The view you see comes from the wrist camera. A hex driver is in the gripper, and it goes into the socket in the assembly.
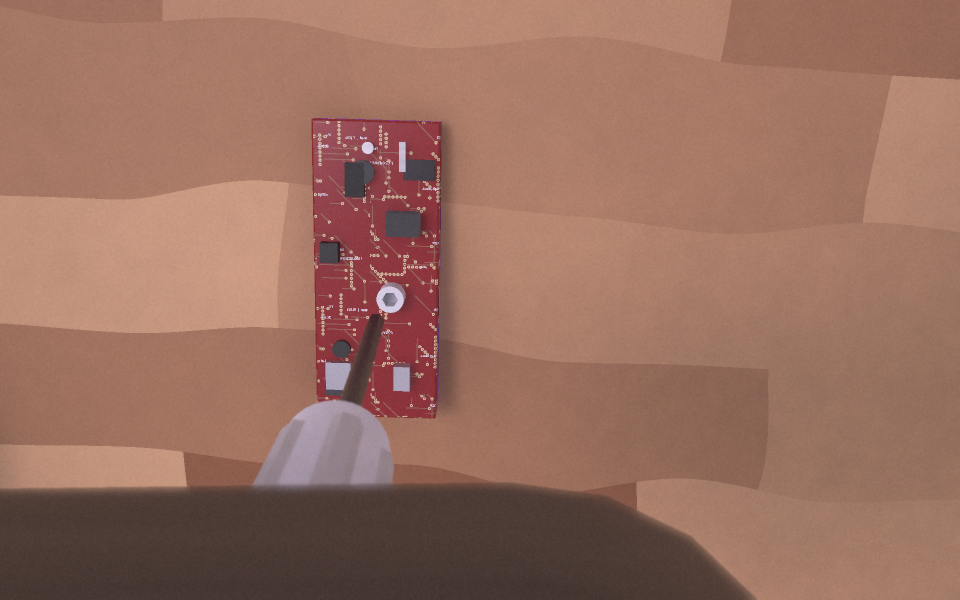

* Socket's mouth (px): (390, 299)
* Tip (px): (376, 320)
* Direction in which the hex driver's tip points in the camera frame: [-0.05, -0.21, 0.98]
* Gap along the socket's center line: 38 mm
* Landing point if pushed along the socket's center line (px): (392, 288)
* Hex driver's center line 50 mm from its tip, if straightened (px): (343, 383)
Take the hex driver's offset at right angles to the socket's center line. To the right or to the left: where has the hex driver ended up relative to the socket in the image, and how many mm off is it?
To the right, 1 mm
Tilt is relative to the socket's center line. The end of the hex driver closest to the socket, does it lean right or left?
It leans left.
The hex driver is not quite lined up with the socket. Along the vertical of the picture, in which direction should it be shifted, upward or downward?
Downward
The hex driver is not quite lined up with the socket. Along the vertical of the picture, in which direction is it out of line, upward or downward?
Upward
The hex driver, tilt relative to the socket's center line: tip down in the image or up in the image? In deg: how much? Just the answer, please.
Down, 1 degree
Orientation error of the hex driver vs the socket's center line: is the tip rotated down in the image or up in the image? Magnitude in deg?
Down, 1 degree
